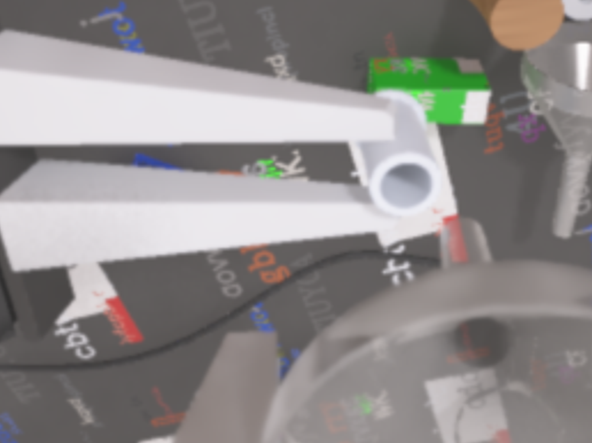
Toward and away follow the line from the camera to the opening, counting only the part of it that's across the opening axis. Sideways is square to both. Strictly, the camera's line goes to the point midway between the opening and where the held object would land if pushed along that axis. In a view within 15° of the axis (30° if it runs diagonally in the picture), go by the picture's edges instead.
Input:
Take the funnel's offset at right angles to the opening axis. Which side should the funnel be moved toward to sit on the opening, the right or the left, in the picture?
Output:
left
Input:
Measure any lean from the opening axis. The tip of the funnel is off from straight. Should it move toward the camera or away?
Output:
toward
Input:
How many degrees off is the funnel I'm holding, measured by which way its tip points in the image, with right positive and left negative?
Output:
4°
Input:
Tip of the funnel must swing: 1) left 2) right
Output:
1
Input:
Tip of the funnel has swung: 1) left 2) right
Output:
2
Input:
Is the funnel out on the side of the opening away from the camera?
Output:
No
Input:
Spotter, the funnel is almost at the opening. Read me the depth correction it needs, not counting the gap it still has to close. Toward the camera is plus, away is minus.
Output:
-3.3 mm
